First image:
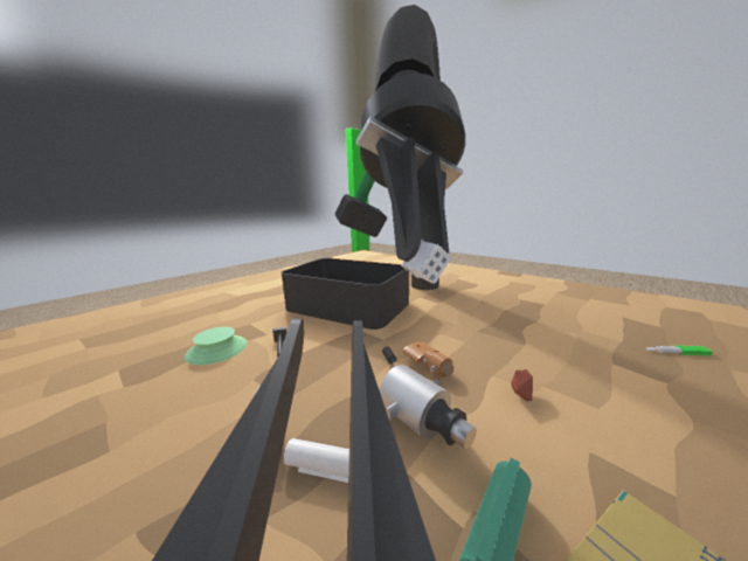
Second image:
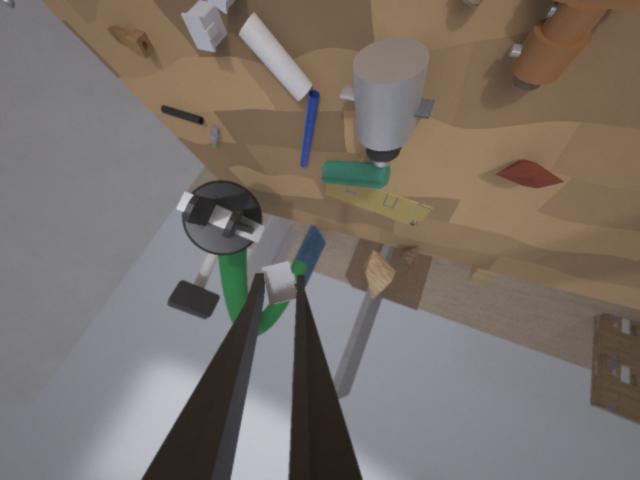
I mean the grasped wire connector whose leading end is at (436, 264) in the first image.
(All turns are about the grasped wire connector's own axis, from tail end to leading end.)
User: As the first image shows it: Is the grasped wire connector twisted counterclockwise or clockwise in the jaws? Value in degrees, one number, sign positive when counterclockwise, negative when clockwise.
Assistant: -16
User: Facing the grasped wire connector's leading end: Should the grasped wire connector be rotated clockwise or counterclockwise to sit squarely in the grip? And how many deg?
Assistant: Counterclockwise, 16°
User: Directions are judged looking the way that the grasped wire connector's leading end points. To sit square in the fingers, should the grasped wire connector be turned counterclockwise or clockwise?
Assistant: Clockwise
